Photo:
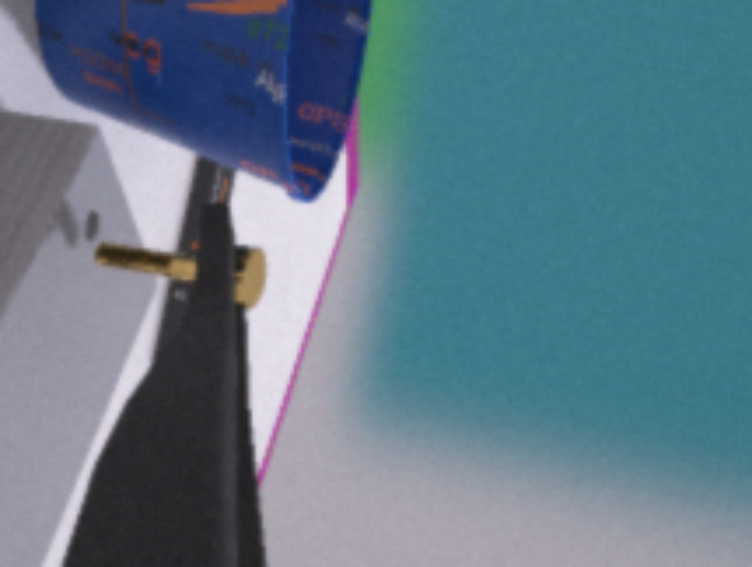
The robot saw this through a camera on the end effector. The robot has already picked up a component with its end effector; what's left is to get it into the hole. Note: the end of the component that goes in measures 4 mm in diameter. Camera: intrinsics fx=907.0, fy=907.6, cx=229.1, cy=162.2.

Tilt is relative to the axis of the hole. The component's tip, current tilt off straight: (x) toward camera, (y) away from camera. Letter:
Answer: y

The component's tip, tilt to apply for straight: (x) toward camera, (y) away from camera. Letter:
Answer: x

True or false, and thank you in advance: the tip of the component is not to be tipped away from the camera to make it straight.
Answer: True

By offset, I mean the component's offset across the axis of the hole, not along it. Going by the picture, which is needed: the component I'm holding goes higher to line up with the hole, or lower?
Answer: higher

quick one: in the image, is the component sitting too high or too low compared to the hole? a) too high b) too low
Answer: b

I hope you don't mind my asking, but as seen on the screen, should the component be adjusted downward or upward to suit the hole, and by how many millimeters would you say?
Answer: Upward, 4.4 mm

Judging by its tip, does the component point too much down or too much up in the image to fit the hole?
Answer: down

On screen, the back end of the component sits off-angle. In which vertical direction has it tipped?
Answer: Up

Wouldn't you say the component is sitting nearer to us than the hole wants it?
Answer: Yes

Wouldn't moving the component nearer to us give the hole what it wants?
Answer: No

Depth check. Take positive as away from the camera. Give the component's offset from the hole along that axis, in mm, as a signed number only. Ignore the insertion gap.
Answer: -4.2
